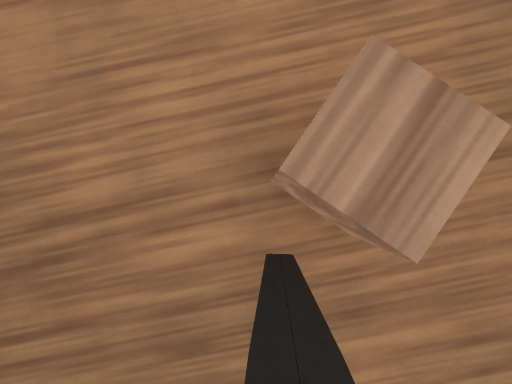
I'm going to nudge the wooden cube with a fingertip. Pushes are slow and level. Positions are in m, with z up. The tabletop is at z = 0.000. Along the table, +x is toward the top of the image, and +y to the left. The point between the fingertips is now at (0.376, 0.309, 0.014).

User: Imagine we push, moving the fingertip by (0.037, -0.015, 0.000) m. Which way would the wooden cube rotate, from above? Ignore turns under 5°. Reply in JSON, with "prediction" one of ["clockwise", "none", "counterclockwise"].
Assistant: {"prediction": "clockwise"}
